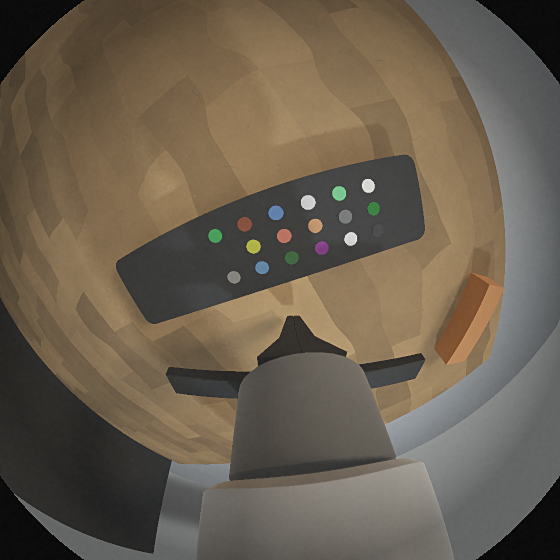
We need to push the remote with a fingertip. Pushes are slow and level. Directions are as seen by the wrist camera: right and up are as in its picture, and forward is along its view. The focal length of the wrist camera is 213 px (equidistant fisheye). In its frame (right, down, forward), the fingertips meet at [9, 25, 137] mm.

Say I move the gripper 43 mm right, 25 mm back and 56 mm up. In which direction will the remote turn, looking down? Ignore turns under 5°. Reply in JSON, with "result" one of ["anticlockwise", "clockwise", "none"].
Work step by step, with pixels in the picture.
The push goes from [293, 318] to [369, 225].
In the picture, it goes mostly up.
The center of mass is at [262, 239].
The push's line passes right of the center of mass.
Pushing up, right of the center of mass, turns it counterclockwise.
Answer: {"result": "anticlockwise"}

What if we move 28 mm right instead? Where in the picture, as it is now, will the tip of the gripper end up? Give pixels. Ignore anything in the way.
[334, 317]

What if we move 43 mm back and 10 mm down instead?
[298, 355]

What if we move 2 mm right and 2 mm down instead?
[296, 321]
